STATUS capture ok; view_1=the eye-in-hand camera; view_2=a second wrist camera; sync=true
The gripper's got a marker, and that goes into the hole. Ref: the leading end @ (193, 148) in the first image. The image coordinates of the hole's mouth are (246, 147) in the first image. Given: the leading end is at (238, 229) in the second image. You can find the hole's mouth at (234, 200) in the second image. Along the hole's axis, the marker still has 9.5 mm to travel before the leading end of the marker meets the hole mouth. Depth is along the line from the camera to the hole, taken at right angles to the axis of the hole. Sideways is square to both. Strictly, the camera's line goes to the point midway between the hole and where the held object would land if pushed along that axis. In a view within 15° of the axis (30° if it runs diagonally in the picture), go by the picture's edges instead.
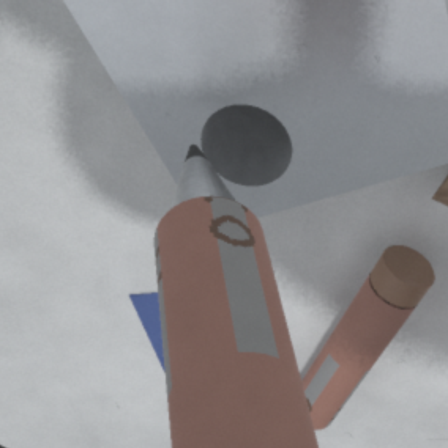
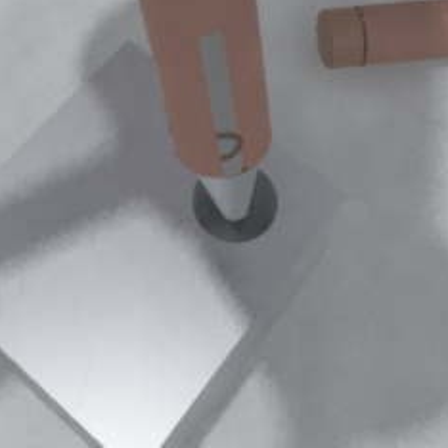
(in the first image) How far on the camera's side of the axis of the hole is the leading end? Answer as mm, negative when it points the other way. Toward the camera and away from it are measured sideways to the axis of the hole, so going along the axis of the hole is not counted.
2
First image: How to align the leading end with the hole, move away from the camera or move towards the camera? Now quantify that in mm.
Away, 2 mm
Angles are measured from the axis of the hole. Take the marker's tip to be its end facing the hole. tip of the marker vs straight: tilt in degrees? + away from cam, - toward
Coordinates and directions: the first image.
+5°
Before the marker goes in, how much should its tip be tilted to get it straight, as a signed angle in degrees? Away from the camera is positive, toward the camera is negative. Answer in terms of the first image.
-5°
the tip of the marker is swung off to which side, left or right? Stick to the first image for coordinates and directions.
left
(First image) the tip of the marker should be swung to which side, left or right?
right
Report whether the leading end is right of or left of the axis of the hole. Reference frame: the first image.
Left
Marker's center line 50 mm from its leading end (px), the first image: (224, 325)
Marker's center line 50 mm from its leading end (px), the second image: (208, 60)
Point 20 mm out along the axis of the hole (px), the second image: (239, 162)
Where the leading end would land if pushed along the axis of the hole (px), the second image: (236, 245)
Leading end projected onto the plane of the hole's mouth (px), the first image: (201, 123)
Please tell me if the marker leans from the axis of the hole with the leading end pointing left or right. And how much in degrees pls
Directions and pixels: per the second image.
Right, 9°
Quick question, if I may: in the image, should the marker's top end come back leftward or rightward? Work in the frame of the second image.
It should come back 9° rightward.
